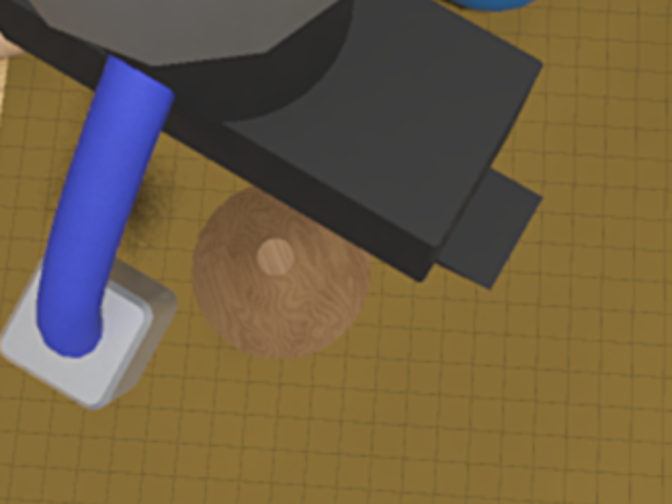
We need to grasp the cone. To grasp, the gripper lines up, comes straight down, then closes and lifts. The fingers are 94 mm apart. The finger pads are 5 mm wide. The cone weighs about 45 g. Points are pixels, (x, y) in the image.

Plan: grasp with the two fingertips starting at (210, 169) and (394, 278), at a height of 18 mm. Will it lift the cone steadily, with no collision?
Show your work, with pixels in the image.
Way in: clear.
The fingers overlap it by 8 mm from their tips.
They meet a corner or a slope.
That's too steep for friction to hold.
Answer: No
